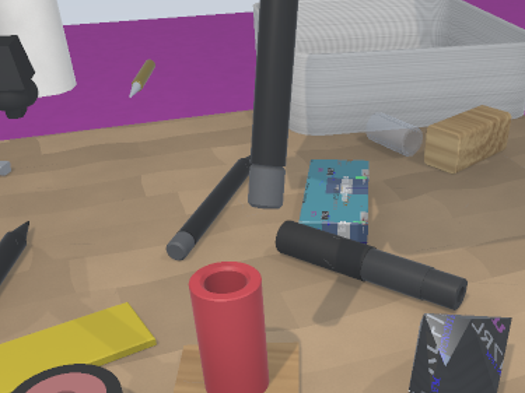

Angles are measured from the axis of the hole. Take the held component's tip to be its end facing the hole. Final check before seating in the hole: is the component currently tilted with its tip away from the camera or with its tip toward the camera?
It is tilted with its tip 19.4° toward the camera.
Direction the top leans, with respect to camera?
Away from the camera.
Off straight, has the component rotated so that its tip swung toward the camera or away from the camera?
Toward the camera
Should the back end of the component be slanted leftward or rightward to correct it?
It should be slanted leftward.
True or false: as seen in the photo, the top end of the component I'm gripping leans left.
False
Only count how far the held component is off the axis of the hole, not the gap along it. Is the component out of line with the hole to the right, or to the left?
right
